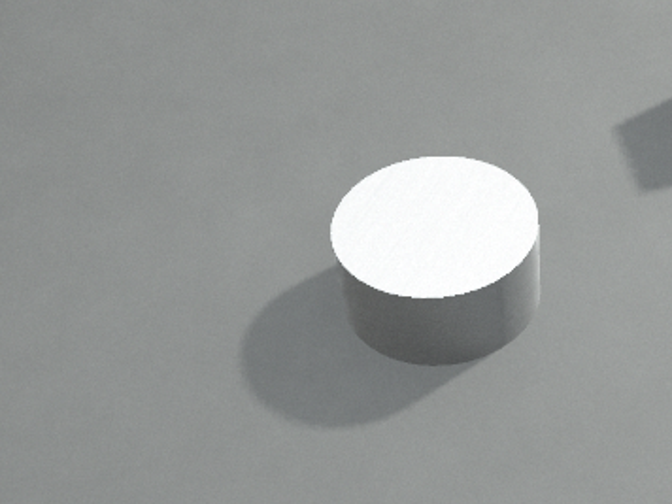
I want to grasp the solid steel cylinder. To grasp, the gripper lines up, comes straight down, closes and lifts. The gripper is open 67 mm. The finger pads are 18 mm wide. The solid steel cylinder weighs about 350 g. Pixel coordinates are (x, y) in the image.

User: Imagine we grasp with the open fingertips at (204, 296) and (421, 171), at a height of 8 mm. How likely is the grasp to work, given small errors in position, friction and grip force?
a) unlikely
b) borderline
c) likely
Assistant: a
